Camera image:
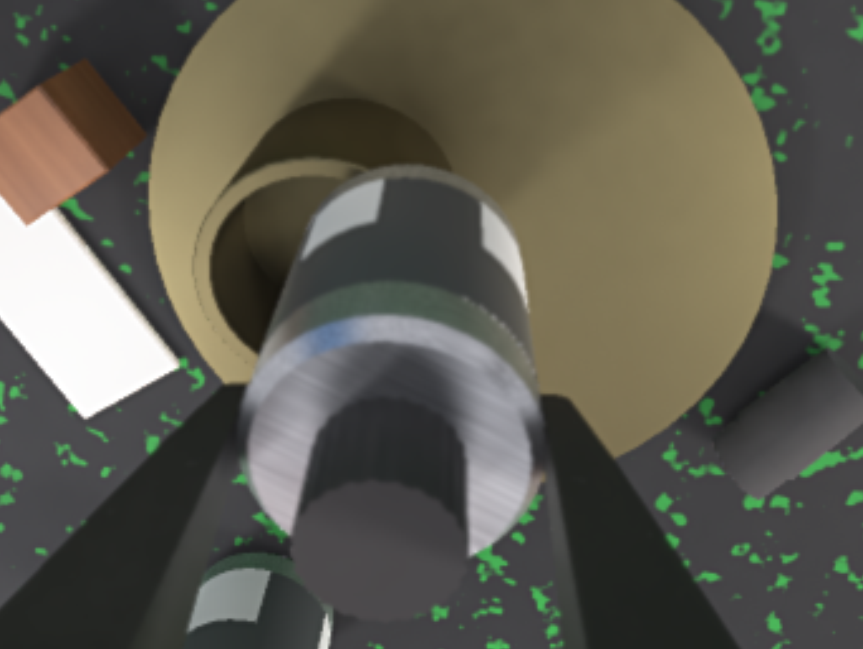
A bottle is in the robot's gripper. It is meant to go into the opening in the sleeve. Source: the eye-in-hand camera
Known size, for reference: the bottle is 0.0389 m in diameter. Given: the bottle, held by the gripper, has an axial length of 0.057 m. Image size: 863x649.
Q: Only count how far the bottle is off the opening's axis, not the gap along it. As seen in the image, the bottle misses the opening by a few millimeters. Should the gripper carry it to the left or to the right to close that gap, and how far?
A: To the left, 14.8 mm
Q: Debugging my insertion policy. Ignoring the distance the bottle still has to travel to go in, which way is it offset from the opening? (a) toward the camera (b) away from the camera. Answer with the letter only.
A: a
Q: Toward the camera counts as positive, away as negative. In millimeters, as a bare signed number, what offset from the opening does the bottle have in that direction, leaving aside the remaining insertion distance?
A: 10.9
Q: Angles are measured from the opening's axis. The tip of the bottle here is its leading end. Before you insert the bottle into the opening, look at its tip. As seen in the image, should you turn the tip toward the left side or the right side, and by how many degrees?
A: The right side, 2.3 degrees
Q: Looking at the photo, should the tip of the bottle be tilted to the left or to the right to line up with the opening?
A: To the right.
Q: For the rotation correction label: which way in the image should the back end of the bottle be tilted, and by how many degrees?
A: Left, 2.3°
